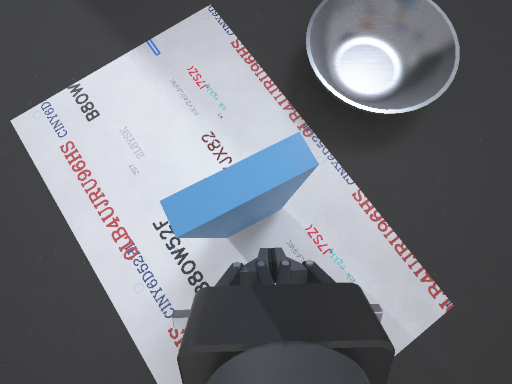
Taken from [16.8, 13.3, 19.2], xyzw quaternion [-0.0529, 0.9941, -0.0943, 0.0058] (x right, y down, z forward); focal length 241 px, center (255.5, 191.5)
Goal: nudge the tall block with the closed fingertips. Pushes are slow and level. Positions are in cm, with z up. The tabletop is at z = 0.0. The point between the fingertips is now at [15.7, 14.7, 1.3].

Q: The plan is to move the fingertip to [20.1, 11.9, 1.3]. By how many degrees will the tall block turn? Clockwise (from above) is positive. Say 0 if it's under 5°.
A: 46
